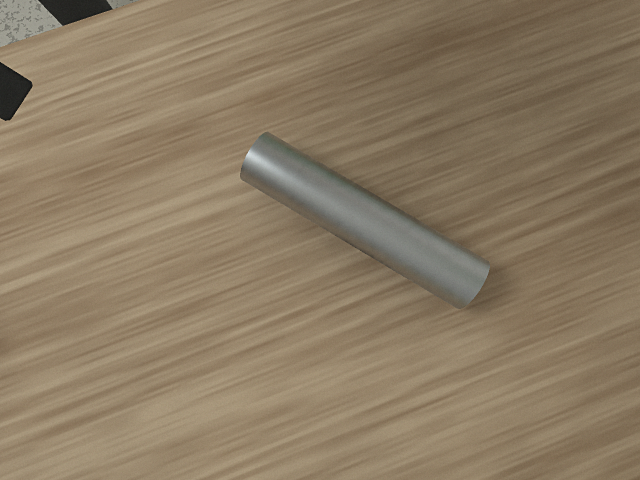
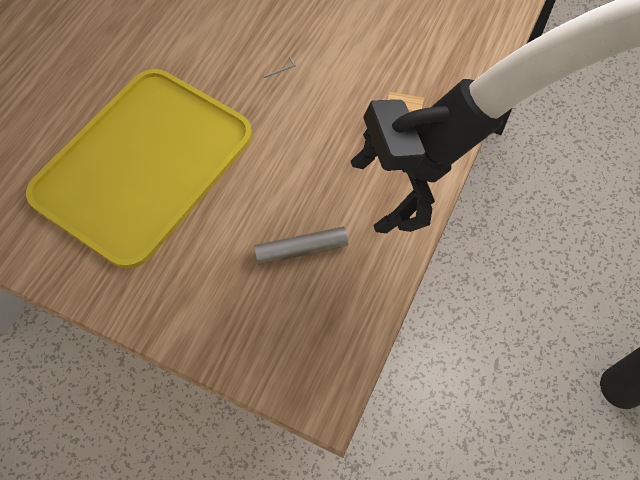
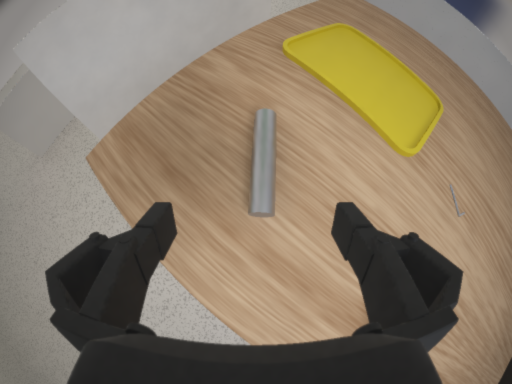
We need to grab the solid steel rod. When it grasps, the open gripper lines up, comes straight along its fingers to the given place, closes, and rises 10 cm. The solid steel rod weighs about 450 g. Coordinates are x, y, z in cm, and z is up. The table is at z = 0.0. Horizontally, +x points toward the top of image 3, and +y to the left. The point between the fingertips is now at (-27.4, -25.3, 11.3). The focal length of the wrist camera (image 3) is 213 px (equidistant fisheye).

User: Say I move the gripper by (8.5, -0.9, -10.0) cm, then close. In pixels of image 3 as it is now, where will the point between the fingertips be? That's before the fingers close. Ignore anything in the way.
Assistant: (263, 154)

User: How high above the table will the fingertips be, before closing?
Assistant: 1.4 cm

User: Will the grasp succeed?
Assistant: Yes.
